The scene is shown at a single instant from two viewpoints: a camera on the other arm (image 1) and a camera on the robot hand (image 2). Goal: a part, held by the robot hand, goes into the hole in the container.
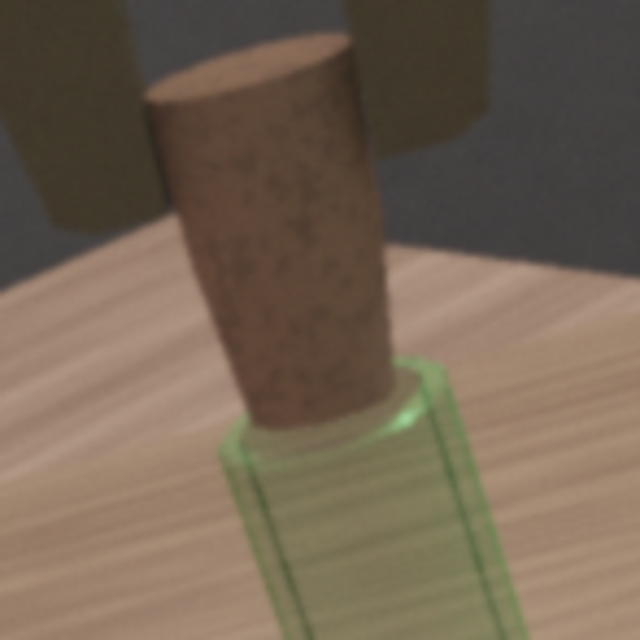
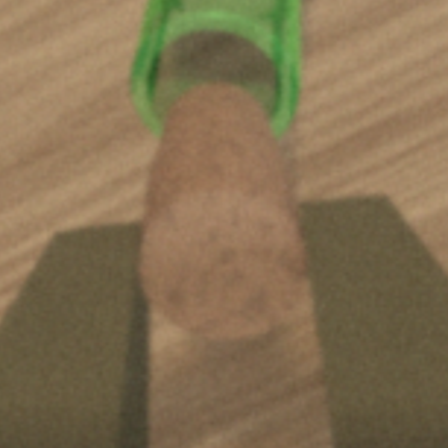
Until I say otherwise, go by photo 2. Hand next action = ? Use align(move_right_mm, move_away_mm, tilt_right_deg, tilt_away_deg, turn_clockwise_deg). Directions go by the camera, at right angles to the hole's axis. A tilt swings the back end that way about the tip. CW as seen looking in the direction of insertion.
align(-0.8, -3.5, -4, 5, 0)
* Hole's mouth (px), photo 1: (329, 409)
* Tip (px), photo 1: (322, 403)
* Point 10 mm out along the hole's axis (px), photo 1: (287, 283)
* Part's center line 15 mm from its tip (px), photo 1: (276, 198)
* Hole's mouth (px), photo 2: (213, 89)
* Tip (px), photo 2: (216, 130)
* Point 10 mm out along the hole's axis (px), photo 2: (206, 144)
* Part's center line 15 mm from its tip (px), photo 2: (220, 209)
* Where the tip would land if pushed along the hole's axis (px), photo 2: (217, 120)
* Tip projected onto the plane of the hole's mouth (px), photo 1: (330, 426)
